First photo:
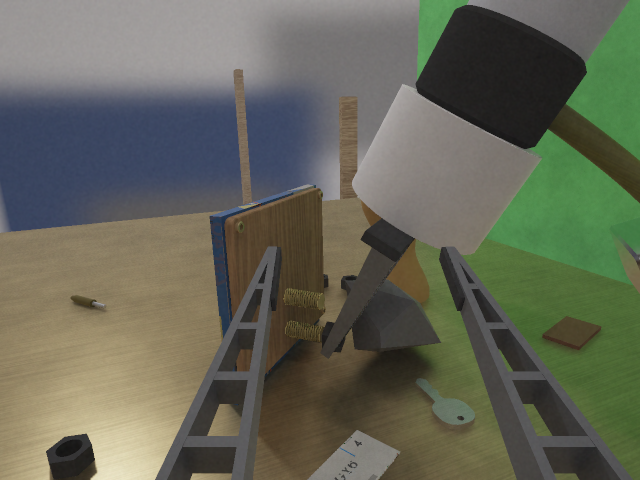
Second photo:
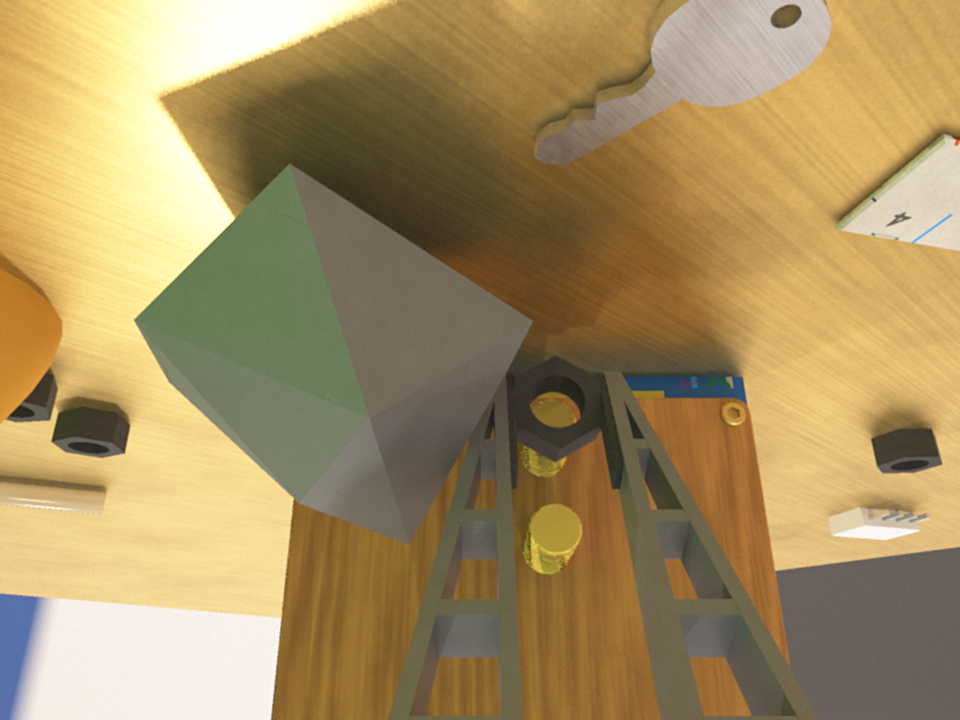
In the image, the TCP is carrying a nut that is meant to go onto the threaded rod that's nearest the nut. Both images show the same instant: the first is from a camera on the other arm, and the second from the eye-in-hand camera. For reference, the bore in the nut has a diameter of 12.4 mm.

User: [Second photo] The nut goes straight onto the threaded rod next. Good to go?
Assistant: Yes. It's lined up and straight, so guide it straight on.
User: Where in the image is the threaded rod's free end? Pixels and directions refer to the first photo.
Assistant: (322, 334)
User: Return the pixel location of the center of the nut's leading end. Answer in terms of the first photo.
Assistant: (327, 335)
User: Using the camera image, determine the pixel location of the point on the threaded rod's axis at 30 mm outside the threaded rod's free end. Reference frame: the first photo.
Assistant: (363, 342)
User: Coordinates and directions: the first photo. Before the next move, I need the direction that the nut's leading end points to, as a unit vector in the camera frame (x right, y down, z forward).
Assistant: [-0.91, -0.09, 0.40]
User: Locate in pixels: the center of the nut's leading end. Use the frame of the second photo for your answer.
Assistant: (553, 417)
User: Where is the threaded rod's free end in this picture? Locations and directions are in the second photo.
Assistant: (551, 422)
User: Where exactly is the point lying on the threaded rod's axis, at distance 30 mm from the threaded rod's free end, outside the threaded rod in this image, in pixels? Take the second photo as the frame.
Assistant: (564, 370)
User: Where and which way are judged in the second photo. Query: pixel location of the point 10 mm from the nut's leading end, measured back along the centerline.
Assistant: (557, 401)
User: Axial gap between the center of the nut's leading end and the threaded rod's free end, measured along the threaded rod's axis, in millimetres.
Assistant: 3.5 mm
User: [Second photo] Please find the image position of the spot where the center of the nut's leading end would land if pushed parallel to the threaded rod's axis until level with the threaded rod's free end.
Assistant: (552, 422)
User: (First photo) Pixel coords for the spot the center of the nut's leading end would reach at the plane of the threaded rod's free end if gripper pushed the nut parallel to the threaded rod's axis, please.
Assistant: (322, 334)
